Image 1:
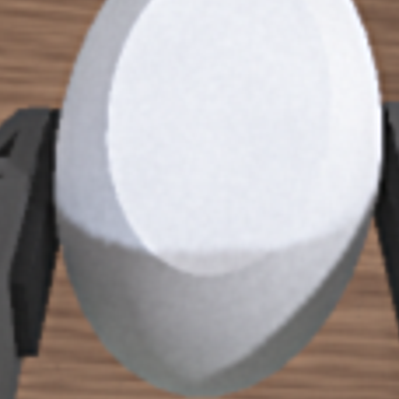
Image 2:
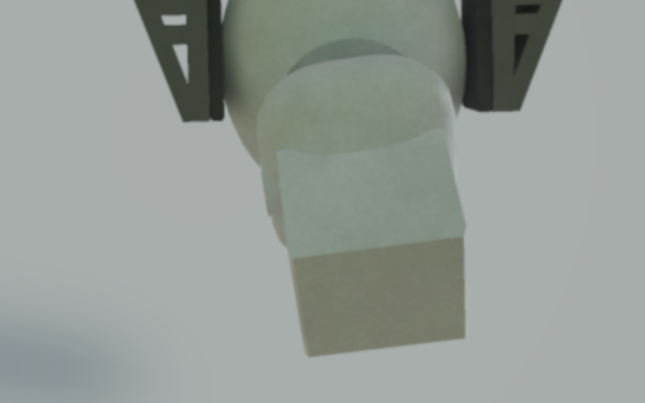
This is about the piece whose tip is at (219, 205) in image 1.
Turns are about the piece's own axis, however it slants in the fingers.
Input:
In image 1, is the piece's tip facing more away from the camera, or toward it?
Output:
away

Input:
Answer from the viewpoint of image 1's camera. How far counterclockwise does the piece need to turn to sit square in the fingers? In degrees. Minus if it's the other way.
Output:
+8

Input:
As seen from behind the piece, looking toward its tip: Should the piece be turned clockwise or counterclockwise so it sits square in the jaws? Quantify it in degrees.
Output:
counterclockwise, 8°
